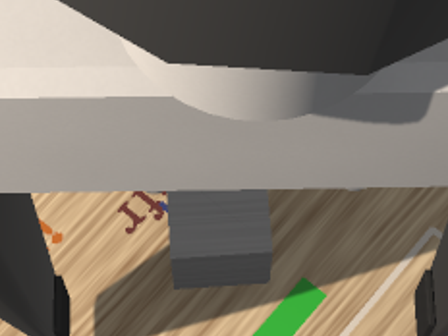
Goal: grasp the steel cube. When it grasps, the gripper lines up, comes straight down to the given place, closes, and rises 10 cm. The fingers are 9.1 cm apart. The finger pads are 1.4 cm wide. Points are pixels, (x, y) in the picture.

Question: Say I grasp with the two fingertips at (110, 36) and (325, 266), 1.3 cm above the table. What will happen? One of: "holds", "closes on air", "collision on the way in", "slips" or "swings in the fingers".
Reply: slips
